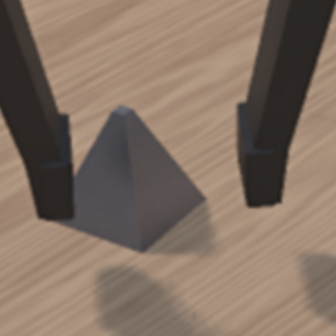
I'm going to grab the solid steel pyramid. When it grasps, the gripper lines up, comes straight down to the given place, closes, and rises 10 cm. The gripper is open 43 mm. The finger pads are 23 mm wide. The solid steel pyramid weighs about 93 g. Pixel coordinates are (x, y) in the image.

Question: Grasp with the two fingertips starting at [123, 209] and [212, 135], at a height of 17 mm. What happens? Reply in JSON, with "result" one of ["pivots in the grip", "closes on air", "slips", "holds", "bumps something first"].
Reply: {"result": "holds"}
